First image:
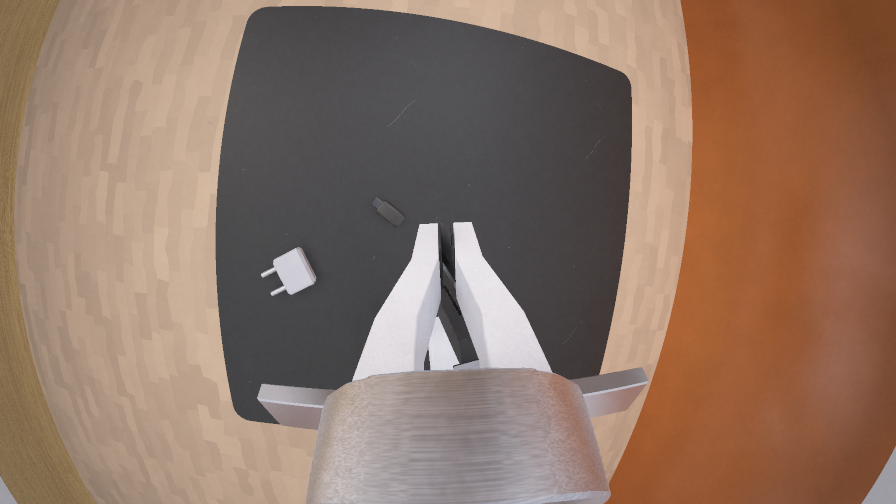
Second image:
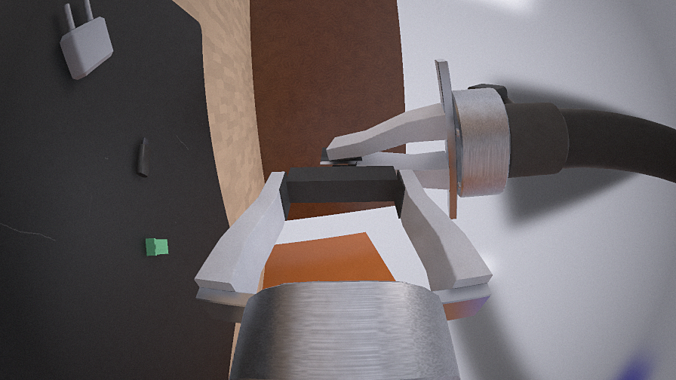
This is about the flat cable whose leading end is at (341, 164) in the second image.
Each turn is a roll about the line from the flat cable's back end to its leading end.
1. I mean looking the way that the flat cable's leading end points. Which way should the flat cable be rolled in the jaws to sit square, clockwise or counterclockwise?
clockwise
